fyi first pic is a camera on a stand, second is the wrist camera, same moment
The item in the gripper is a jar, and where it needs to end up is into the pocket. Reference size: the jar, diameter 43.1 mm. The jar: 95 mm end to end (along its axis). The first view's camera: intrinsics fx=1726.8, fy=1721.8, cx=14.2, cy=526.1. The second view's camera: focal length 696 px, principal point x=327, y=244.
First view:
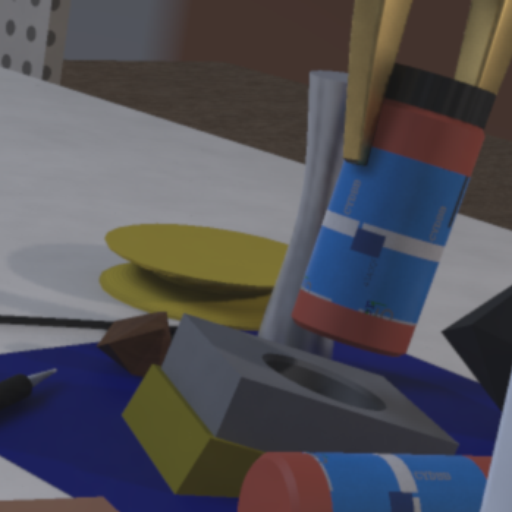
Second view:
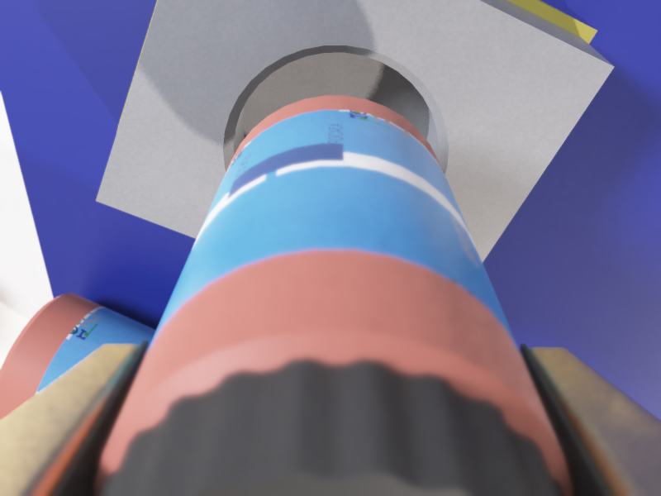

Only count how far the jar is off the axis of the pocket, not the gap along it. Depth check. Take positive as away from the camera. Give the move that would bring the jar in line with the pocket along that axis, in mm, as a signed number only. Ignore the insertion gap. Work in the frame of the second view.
-1.6
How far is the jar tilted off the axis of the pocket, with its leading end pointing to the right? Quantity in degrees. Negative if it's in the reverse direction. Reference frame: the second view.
0.0
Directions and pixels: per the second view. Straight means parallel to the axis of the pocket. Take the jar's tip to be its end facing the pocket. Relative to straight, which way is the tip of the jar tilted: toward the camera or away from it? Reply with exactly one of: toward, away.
away
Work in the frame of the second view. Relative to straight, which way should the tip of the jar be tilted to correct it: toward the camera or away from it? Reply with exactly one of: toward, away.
toward
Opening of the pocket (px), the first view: x=324, y=381
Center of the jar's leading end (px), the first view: x=346, y=339
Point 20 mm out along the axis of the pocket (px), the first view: x=346, y=331
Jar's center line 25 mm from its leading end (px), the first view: x=370, y=272
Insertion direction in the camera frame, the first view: [-0.34, 0.88, 0.33]
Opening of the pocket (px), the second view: x=335, y=157
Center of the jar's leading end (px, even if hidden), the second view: x=334, y=202
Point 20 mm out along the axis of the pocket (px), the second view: x=335, y=200
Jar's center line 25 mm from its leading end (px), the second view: x=334, y=259
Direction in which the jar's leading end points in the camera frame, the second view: [0.01, -0.42, 0.91]
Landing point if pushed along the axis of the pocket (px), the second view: x=335, y=164
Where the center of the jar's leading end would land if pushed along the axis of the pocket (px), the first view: x=326, y=383
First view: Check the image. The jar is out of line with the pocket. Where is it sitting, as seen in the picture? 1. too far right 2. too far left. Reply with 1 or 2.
1
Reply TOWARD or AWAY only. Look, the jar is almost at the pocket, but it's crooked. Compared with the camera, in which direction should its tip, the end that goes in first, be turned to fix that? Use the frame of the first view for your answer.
AWAY
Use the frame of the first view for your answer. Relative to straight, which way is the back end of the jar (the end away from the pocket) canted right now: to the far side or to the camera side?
Far side
